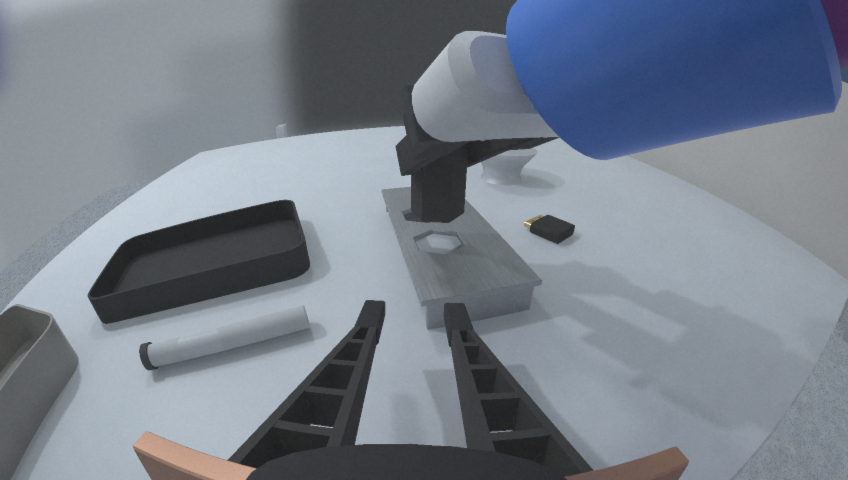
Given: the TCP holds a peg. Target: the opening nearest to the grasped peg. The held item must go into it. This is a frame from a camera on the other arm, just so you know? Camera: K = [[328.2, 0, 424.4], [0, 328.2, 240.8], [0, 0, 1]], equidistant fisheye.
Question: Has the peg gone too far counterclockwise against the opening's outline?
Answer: Yes
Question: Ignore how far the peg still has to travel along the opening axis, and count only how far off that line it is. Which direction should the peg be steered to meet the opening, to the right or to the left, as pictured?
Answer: It should be steered to the right.
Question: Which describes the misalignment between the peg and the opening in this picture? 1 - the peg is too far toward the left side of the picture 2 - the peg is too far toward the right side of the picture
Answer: 1
